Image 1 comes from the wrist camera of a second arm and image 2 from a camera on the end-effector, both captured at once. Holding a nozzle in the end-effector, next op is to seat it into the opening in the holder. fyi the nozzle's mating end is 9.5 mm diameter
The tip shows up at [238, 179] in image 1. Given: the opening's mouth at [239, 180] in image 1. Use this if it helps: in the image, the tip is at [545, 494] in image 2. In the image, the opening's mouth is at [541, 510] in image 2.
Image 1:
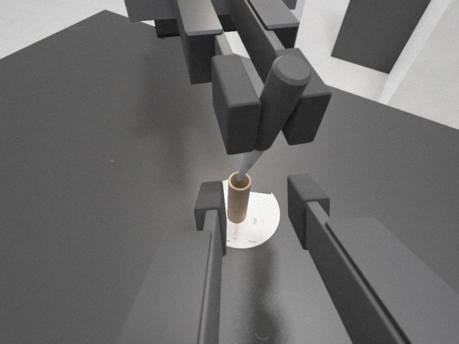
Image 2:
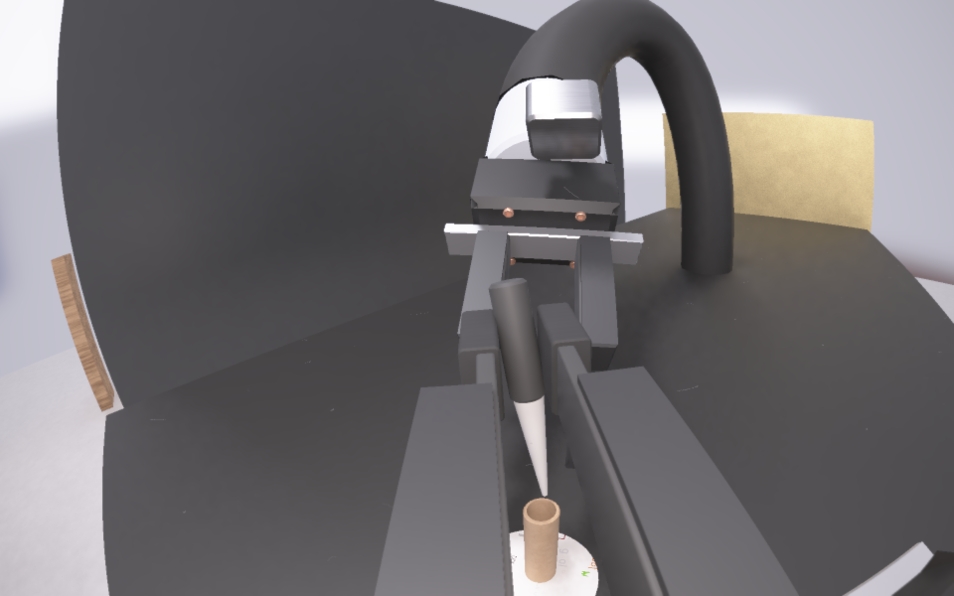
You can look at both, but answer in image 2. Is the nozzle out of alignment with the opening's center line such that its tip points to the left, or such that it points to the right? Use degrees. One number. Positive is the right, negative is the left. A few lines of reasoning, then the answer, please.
Tip at [545, 494]
50 mm back along its center line: [521, 357]
If it were straight, that would be at [544, 367]
The difference has a component of 23.7 px to the left
At about 3.5 px/mm, that's 23.7 / 3.5 = 6.8 mm
Its upper end leans asin(6.8 / 50) = 8° that way, so its tip points to the right
Answer: +8
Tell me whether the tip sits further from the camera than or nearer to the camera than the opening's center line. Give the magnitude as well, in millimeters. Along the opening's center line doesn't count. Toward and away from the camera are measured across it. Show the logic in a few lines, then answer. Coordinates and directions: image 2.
Image 2: tip at [545, 494], opening at [541, 510]
Image 1: tip at [238, 179], opening at [239, 180]
Let g be the gap along the axis, d the offset away from image 2's camera, and s the offset to the right in image 2
s ≈ 1.1 mm
In image 2 it looks 5.6 mm out along the axis: 0.66 g + 0.75 d = 5.6
In image 1 it looks 0.5 mm out along the axis: 0.57 g - 0.81 d - 0.15 s = 0.5
Solving: g = 5.2 mm, d = 2.9 mm
Answer: further, 2.9 mm
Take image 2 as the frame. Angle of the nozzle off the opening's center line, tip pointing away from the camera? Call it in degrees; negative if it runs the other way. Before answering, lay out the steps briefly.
If it were straight, the nozzle would be seen about 44° from end-on
It's seen about 54° from end-on
Its upper end leans 54 - 44 = 10° further from the camera, so its tip points nearer to the camera
Answer: -10
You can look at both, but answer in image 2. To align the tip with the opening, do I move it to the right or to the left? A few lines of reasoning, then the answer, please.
Tip at [545, 494], opening at [541, 510]
Gap along the axis ≈ 5.2 mm
Pushed straight in, it lands at [544, 504]
Its miss has a component of 3.3 px to the right
Scale that way ≈ 2.91 px/mm
Offset = 3.3 / 2.91 = 1.1 mm
Answer: left
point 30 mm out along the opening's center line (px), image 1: [243, 142]
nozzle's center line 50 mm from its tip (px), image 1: [268, 119]
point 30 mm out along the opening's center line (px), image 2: [541, 444]
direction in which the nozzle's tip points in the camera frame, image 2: [0.20, 0.97, 0.11]
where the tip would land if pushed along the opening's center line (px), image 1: [238, 185]
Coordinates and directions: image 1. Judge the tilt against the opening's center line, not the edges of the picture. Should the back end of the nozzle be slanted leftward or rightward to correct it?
It should be slanted leftward.
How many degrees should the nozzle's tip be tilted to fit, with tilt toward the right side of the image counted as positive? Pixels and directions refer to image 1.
10°
